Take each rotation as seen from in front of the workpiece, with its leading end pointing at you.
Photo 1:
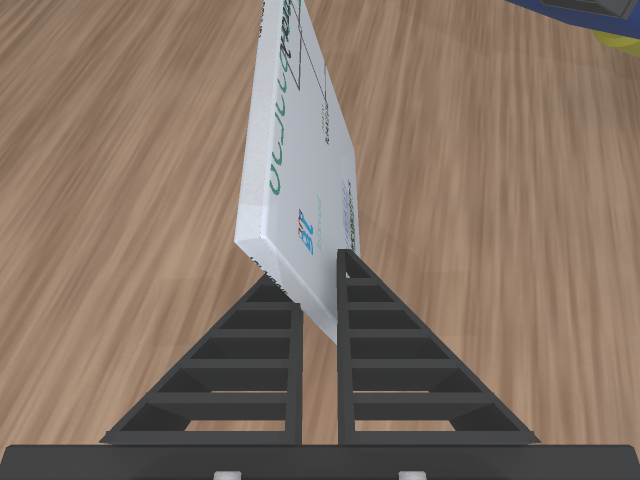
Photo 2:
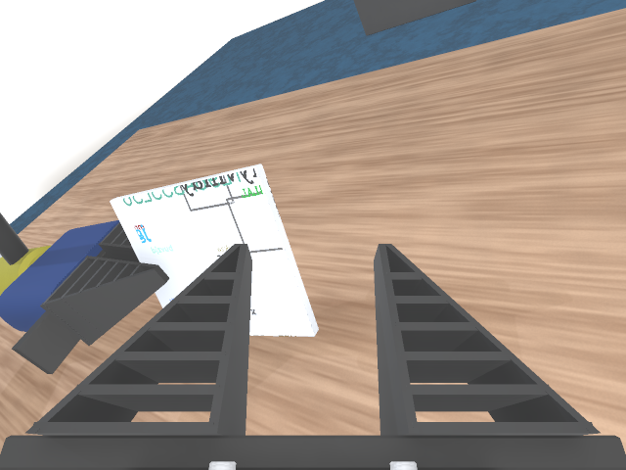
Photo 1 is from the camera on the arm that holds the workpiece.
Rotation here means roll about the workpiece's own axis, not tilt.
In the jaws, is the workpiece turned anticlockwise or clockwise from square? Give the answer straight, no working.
Clockwise
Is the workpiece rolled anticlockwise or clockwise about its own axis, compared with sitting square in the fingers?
Clockwise
